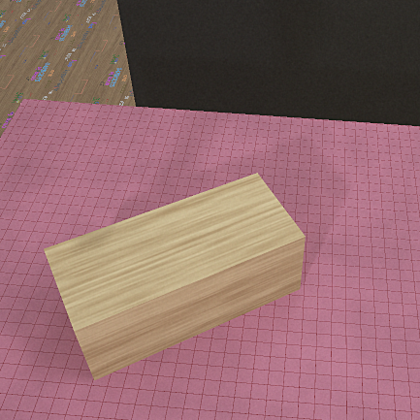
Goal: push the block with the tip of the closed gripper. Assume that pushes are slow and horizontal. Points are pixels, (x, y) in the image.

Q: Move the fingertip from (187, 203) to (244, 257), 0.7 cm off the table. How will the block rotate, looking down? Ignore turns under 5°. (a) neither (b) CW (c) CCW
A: b
